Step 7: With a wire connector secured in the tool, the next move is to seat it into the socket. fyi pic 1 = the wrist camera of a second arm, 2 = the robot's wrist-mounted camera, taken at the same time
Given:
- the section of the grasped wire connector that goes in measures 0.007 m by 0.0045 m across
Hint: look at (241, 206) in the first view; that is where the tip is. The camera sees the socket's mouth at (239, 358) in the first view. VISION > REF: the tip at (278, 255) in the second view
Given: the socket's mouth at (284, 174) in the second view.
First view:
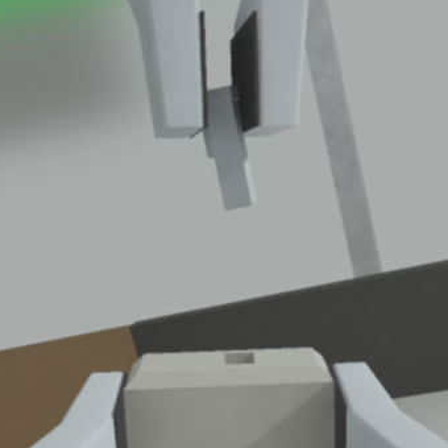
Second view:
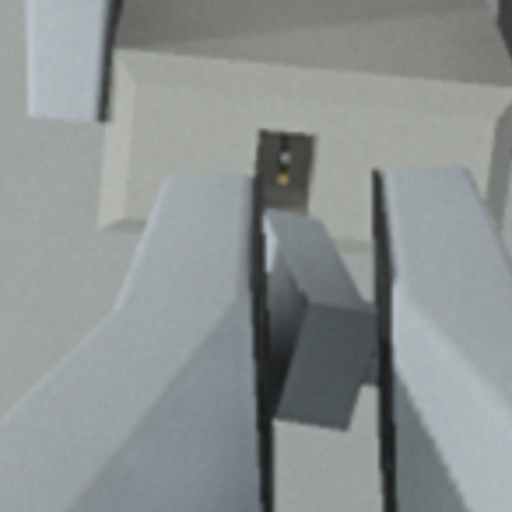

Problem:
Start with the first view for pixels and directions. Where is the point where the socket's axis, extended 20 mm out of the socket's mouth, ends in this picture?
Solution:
(235, 245)
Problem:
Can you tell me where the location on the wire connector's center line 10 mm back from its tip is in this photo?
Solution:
(229, 145)
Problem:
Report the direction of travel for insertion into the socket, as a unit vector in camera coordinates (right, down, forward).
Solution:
[0.03, 0.97, 0.23]
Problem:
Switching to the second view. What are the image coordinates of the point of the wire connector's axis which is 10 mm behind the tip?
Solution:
(303, 311)
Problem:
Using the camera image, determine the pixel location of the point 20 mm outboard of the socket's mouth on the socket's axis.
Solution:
(288, 262)
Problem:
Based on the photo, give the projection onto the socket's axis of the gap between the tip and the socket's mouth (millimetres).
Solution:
26.8
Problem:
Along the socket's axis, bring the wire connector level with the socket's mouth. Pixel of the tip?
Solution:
(274, 137)
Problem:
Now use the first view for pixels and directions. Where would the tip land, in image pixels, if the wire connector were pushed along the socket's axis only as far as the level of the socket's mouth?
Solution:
(246, 362)
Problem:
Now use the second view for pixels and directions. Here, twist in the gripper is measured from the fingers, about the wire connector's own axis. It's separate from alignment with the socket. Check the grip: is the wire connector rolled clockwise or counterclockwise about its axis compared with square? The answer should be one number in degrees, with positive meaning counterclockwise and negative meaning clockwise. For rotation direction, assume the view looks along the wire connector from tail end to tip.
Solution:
-17.6
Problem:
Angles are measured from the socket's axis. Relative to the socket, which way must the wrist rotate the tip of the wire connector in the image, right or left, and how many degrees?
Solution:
Right, 9.3 degrees
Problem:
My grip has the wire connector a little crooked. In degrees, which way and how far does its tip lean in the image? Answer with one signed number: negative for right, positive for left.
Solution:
9.3°
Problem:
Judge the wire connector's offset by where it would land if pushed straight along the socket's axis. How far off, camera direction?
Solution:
3.3 mm too close to the camera.
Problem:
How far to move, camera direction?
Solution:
3.3 mm away from the camera.
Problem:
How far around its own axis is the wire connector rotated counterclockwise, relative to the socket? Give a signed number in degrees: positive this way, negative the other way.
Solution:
-9.2
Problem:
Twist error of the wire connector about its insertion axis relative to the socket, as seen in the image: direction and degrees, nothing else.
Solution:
clockwise 9.2°
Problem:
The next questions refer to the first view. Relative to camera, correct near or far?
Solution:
Far
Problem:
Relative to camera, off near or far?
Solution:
Near
